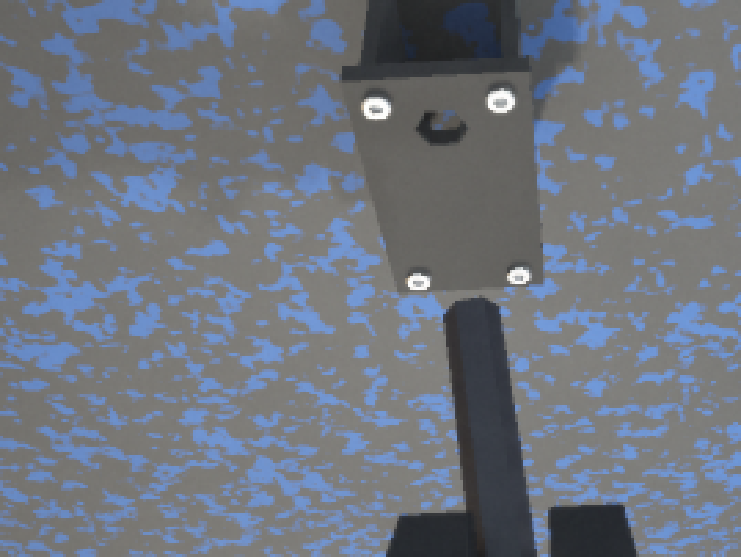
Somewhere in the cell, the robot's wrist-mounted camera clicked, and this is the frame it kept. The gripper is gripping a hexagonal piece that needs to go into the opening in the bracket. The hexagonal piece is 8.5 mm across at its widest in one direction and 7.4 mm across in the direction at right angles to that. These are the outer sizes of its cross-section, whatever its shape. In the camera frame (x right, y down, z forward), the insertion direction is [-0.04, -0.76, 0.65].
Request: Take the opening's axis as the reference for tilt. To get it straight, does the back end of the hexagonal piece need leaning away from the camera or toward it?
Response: Toward the camera
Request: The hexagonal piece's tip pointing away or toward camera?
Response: toward
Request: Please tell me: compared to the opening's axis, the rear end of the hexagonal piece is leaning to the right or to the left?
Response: Right
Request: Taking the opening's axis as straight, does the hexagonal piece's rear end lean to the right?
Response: Yes
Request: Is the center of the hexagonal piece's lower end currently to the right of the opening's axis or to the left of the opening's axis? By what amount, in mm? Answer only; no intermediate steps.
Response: Right, 5.8 mm
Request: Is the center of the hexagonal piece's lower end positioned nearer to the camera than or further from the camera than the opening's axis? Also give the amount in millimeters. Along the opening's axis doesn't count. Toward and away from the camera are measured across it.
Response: Nearer, 5.2 mm
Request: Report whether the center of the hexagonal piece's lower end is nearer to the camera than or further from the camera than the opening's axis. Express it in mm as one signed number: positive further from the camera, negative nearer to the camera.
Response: -5.2
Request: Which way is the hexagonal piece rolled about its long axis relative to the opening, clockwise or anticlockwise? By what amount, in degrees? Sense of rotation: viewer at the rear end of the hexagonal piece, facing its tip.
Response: 0 degrees
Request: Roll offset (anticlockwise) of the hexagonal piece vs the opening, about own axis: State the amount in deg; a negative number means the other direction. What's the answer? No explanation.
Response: 0
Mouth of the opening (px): [441, 128]
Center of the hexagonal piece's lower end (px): [471, 309]
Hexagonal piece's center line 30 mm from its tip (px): [497, 507]
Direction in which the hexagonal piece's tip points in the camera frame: [-0.16, -0.83, 0.53]
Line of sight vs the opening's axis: 44 degrees
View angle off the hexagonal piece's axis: 62 degrees
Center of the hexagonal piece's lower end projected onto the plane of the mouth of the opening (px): [474, 109]
